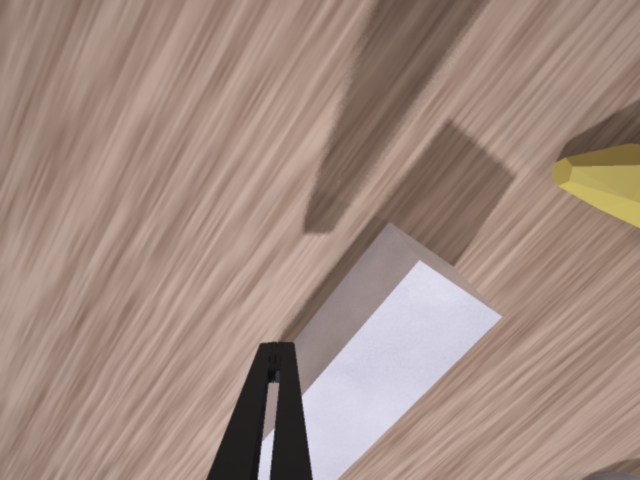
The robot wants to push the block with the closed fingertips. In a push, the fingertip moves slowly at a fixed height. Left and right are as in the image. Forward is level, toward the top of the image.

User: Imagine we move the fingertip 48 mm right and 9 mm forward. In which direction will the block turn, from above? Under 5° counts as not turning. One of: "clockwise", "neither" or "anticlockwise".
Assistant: clockwise

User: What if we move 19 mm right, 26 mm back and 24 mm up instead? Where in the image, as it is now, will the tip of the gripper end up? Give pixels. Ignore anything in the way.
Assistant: (329, 450)

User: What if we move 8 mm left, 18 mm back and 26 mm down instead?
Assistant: (266, 343)

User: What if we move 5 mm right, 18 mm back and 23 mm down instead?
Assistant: (293, 345)

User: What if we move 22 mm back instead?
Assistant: (280, 390)
